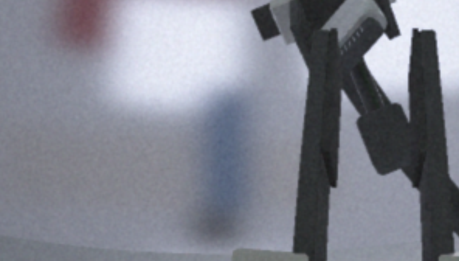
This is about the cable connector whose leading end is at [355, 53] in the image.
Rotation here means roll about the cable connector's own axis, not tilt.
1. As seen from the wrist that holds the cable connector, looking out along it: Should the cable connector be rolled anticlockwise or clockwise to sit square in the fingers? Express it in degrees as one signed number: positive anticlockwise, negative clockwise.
30
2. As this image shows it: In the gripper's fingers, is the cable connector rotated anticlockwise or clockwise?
anticlockwise
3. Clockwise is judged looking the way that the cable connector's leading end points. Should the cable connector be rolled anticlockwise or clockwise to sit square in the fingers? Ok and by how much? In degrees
anticlockwise, 30 degrees
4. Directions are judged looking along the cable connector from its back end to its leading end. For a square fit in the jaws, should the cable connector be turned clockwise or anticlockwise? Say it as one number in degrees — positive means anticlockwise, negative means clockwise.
30
